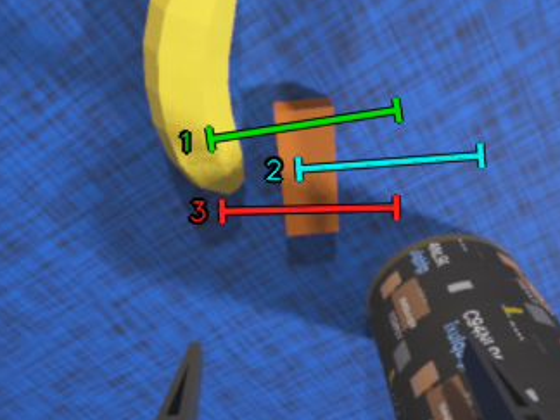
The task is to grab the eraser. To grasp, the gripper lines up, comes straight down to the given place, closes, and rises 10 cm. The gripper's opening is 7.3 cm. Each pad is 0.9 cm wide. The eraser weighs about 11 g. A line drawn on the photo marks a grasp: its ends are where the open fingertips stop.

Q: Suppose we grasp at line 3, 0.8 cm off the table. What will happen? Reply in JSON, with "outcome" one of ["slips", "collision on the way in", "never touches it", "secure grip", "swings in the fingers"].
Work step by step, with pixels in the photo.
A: Open fingertips: [222, 211] and [396, 207]
Way in: clear.
The fingers overlap it by 0.4 cm from their tips.
Width at the pads: 2.1 cm
Once gripped, the pads press on it head-on.
Weight: about 11 g
Center of mass: [307, 169], 1.8 cm horizontally from the middle of where it's gripped
The pads can hold that.
Answer: {"outcome": "secure grip"}
